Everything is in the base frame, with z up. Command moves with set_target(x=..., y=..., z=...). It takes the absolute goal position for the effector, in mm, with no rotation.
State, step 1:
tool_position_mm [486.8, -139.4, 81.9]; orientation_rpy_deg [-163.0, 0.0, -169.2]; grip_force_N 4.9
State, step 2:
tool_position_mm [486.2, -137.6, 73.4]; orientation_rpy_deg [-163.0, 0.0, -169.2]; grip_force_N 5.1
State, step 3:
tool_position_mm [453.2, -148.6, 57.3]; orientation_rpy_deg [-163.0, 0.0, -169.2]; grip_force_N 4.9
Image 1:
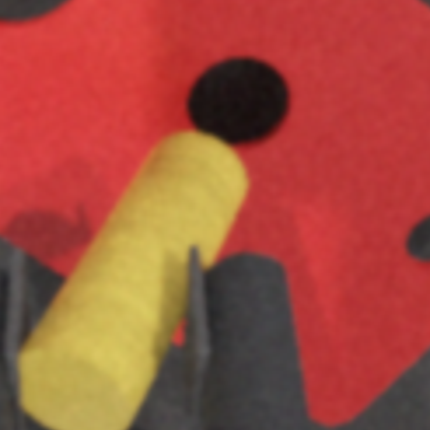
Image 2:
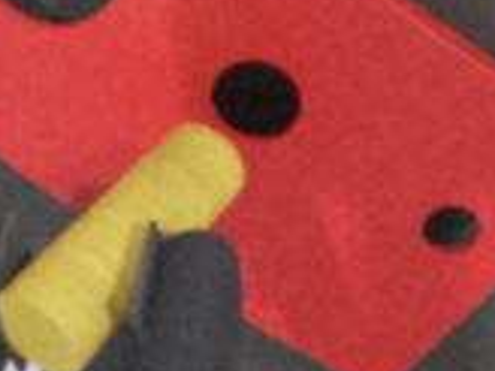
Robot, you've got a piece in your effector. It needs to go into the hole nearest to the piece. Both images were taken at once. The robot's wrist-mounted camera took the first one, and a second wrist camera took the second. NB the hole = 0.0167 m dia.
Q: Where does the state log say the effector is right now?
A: [453.2, -148.6, 57.3]
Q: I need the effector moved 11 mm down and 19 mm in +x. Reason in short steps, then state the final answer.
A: Now at [453.2, -148.6, 57.3]
Move by [19.0, 0.0, -11.0]
x: 453.2 + 19.0 = 472.2
y: -148.6 + 0.0 = -148.6
z: 57.3 - 11.0 = 46.3
Final answer: set_target(x=472.2, y=-148.6, z=46.3)
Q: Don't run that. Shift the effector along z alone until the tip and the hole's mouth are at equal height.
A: set_target(x=453.2, y=-148.6, z=44.9)
